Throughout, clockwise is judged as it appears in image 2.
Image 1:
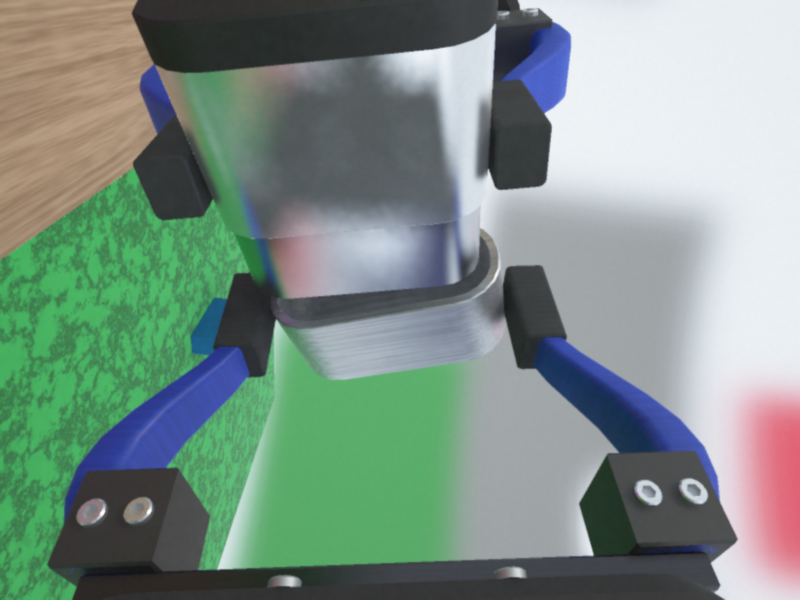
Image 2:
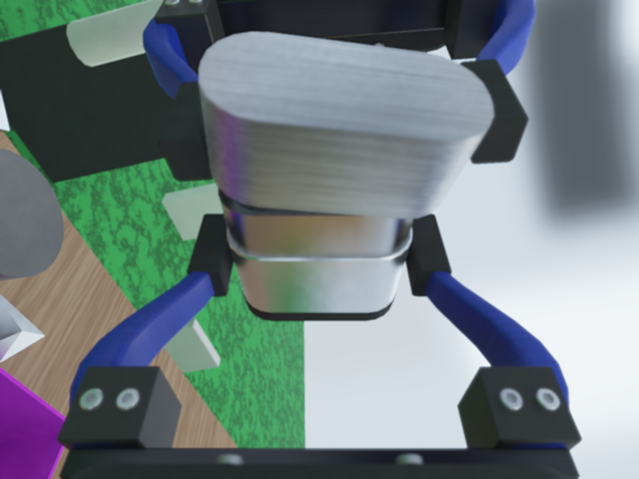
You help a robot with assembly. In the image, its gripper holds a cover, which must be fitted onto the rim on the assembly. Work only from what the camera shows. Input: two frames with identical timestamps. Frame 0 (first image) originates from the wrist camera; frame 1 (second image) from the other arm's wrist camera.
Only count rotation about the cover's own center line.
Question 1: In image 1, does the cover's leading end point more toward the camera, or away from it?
Toward
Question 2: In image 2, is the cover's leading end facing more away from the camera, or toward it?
Away
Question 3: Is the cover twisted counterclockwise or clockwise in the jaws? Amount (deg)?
Clockwise, 1°
